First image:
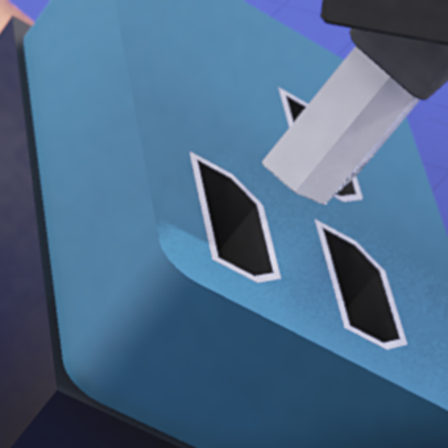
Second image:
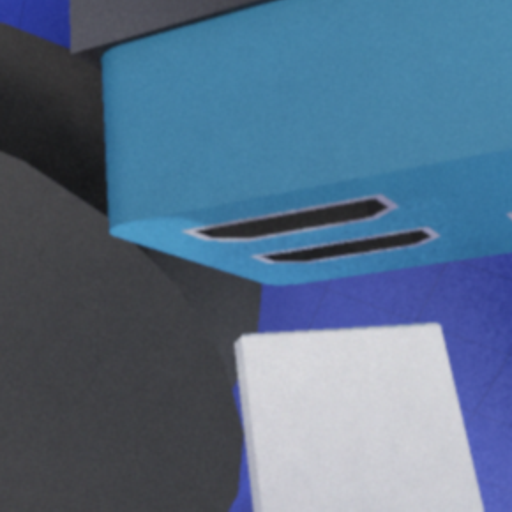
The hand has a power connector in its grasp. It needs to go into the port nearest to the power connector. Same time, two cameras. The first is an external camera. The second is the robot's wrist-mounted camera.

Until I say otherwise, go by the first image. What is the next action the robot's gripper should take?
Roll the power connector 31.8° anticlockwise, as seen from its tail end. Shift the power connector 2.7 mm to the left and 2.4 mm toward the viewer. Then slide it straight in.
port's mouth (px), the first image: (236, 222)
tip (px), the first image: (313, 166)
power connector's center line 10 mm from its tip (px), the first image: (367, 101)
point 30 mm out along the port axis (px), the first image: (397, 25)
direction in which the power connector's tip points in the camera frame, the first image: [-0.59, 0.65, 0.48]
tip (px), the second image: (331, 333)
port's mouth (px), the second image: (294, 221)
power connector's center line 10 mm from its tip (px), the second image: (351, 452)
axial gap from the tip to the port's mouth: 10.3 mm
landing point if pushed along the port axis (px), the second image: (312, 226)
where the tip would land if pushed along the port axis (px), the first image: (259, 231)
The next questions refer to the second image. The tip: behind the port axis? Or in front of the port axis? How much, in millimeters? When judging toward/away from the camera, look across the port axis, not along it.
3.1 mm behind
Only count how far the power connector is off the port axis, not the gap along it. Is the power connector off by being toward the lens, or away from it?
Away from the lens, 3.1 mm.
